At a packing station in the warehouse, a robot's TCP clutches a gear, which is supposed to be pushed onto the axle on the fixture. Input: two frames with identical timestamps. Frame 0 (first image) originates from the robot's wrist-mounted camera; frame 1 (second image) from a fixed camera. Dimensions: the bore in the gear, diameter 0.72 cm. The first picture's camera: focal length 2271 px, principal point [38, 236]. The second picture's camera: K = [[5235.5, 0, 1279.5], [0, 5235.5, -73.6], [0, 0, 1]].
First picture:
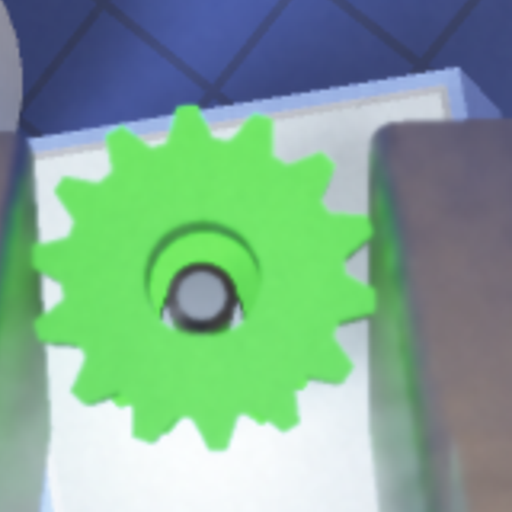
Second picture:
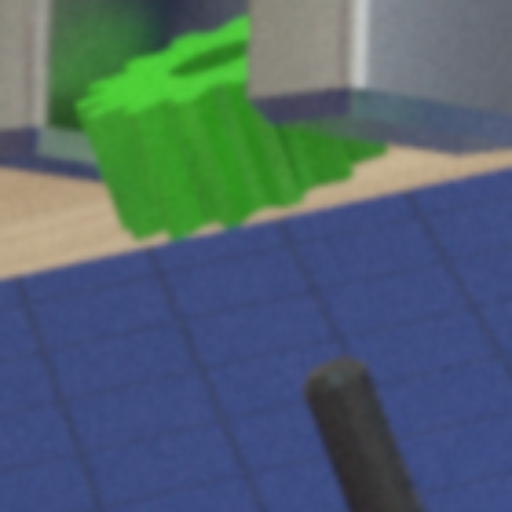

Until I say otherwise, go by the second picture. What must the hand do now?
It's lined up and straight, so push it straight on.
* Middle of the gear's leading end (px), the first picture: [205, 288]
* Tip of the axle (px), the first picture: [201, 295]
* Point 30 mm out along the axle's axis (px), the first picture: [200, 266]
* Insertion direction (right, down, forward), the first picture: [0.07, 0.08, 0.99]
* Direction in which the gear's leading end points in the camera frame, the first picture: [0.09, 0.08, 0.99]
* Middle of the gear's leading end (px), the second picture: [260, 181]
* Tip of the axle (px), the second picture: [330, 366]
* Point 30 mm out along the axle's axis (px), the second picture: [189, 1]
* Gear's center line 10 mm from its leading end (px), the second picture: [215, 59]
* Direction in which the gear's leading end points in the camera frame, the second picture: [0.29, 0.92, 0.25]
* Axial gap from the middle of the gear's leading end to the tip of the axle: 15.2 mm
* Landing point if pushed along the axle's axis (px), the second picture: [330, 364]
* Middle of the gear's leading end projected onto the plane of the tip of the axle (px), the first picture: [205, 300]

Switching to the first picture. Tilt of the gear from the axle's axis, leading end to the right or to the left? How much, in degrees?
1° right
